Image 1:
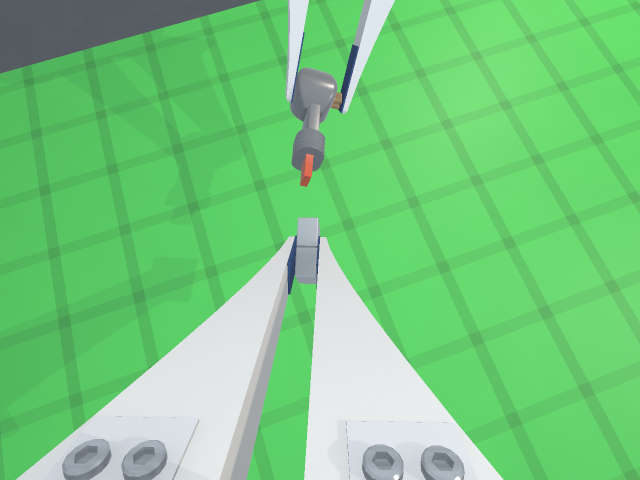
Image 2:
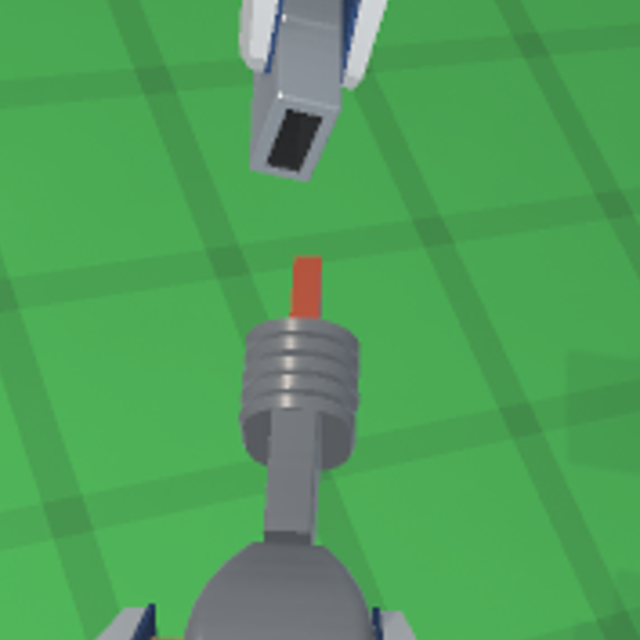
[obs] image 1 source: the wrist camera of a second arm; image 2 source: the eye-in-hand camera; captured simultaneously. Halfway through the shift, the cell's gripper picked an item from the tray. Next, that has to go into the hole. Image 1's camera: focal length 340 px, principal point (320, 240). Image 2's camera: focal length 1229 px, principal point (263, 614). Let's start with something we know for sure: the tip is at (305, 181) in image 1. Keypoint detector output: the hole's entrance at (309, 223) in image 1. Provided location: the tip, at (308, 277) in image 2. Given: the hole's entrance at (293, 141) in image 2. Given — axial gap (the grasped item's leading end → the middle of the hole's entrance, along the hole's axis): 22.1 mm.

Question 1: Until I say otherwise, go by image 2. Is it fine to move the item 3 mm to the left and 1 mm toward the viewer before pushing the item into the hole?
No. Swing the item's tail end 2° to the right and 3° toward the viewer, pivoting on its tip. Twist it 17° clockwise, as seen from its tail end. Then make that move, and slide it straight in.
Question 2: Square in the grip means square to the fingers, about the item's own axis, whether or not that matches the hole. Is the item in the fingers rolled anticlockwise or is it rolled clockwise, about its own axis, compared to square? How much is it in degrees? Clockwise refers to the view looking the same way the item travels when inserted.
0°
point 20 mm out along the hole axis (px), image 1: (311, 185)
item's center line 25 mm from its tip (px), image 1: (309, 140)
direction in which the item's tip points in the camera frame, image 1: [-0.06, 0.92, -0.38]
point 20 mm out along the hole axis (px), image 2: (289, 259)
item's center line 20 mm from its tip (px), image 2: (299, 410)
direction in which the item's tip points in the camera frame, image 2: [0.07, -0.95, 0.29]
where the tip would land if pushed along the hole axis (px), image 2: (311, 145)
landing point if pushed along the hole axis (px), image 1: (303, 223)
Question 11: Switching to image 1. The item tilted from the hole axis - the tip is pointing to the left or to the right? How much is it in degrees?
2° left
